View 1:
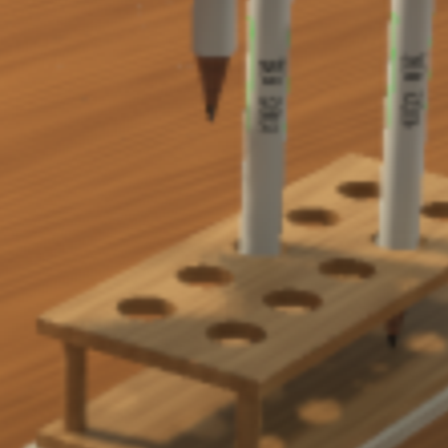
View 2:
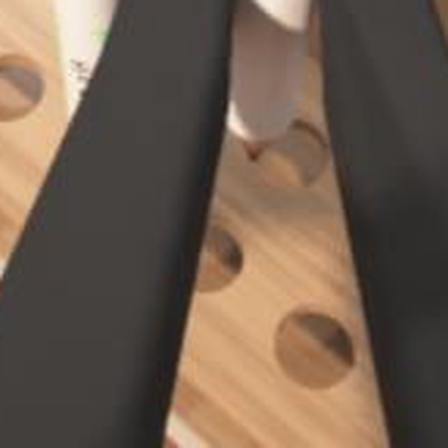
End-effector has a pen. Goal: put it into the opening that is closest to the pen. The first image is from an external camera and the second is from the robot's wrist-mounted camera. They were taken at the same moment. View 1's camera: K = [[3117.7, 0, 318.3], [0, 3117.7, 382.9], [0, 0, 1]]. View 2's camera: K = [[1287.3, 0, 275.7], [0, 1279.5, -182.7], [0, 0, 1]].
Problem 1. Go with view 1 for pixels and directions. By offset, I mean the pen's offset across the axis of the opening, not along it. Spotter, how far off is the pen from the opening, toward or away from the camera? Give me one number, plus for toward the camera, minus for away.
+5.3 mm
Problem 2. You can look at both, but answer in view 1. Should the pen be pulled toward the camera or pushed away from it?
pushed
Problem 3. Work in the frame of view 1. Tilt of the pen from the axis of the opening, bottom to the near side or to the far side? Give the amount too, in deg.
0°
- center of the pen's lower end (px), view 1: (210, 121)
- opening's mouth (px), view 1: (204, 276)
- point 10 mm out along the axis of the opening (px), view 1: (206, 231)
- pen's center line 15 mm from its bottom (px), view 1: (213, 49)
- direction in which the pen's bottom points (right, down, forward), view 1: [-0.05, 0.91, 0.41]
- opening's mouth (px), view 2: (204, 253)
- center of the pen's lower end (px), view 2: (252, 159)
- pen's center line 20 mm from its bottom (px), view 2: (262, 89)
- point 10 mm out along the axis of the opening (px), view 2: (206, 228)
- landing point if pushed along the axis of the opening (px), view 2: (239, 256)
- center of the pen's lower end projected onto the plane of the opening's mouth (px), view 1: (205, 286)
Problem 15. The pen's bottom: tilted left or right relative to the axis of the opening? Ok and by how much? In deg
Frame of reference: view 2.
0°
